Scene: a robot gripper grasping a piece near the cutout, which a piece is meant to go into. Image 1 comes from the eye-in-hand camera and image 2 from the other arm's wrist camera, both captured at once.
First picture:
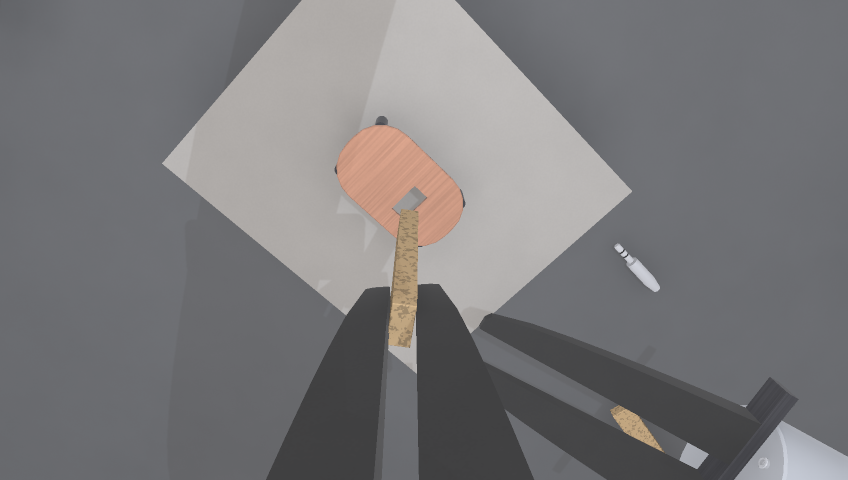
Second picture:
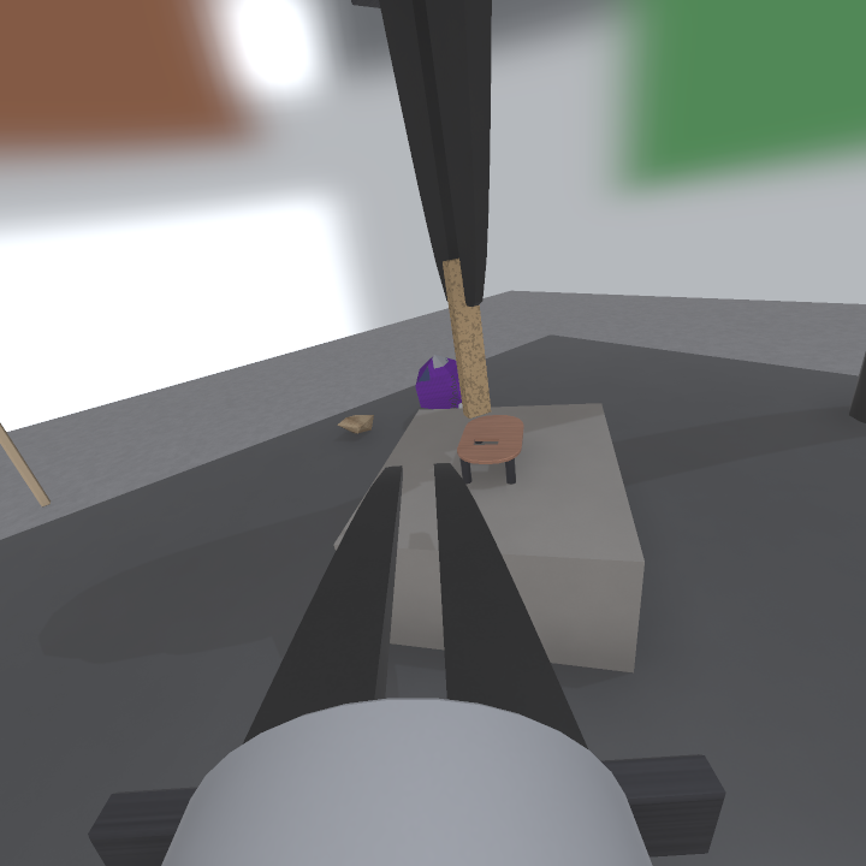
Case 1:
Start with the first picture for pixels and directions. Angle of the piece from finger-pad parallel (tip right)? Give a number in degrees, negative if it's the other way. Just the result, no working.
1
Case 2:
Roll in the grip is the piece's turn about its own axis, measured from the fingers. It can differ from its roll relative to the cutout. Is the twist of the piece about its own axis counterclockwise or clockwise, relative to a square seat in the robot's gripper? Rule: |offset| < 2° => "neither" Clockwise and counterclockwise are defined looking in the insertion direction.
clockwise
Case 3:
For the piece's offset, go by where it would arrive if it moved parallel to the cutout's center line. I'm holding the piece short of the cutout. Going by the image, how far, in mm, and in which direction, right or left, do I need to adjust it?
0.8 mm, right
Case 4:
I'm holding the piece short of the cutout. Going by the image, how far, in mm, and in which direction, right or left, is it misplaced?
0.8 mm, left
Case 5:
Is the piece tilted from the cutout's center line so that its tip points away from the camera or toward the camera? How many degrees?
toward, 1°
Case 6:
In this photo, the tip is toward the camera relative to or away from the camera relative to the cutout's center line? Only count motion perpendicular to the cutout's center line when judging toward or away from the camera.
away
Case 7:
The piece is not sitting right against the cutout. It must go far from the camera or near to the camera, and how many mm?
Near to the camera, by 3.3 mm.
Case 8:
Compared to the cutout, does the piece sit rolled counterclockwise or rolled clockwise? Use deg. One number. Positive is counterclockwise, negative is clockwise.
36
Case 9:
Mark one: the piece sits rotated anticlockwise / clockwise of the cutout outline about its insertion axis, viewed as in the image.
anticlockwise
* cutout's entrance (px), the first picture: (409, 203)
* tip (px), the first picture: (407, 225)
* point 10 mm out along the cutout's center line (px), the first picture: (409, 211)
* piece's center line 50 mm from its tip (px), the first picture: (403, 283)
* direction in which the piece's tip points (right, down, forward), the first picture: [0.00, -0.37, 0.93]
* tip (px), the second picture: (477, 413)
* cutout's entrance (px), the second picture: (486, 441)
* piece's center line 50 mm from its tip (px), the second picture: (465, 317)
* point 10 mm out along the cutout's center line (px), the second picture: (484, 424)
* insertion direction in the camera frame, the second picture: [0.14, 0.89, 0.43]
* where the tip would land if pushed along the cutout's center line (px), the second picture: (480, 443)
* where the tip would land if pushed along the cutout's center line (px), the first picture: (407, 210)
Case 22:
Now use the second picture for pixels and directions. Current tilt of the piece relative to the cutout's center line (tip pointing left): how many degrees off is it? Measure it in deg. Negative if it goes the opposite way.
-1
